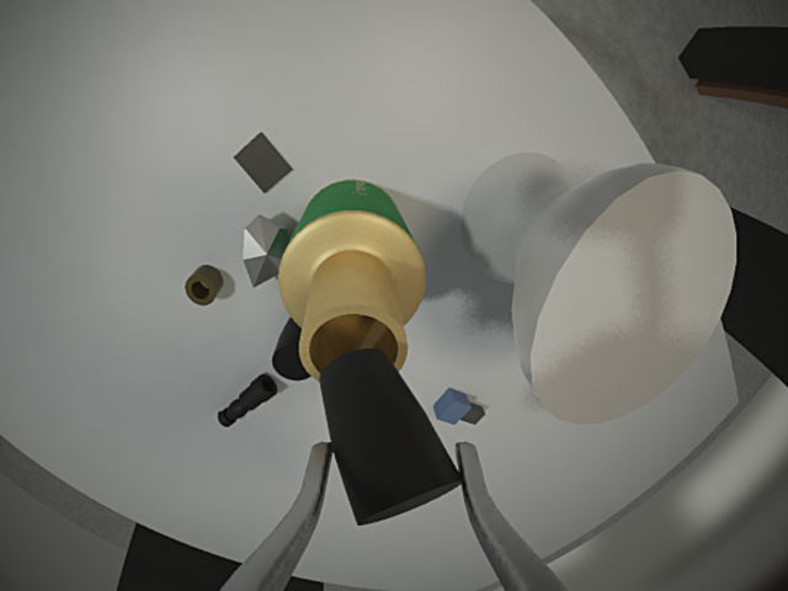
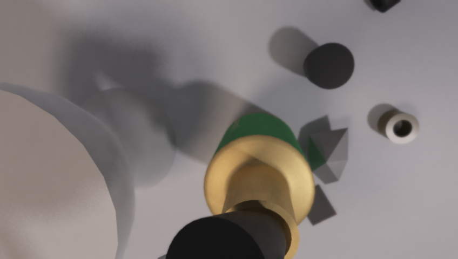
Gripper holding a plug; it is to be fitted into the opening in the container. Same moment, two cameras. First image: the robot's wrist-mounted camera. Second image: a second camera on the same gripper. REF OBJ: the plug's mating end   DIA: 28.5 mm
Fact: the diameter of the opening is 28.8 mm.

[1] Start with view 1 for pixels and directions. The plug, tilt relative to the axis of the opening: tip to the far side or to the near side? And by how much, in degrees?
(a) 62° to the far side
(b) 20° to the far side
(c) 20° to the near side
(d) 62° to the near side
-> c

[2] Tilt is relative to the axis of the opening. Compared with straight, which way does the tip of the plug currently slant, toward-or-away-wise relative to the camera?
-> Toward the camera

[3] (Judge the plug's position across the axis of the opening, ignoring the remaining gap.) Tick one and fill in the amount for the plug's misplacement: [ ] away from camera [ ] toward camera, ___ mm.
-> Away from camera, 2.6 mm
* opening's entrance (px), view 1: (353, 352)
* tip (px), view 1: (354, 370)
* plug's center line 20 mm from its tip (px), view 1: (377, 427)
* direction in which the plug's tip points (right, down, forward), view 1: [-0.38, -0.70, 0.60]
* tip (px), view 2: (257, 240)
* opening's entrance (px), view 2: (257, 237)
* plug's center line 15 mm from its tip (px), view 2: (246, 249)
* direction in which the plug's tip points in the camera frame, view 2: [0.36, 0.15, 0.92]
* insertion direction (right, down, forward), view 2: [0.10, -0.22, 0.97]
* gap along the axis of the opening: 0.62 cm
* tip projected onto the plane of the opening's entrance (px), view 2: (257, 232)
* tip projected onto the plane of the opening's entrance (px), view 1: (354, 358)

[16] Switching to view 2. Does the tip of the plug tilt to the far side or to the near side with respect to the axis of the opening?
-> far side

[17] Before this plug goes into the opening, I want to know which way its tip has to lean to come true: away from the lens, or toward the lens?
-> Toward the lens
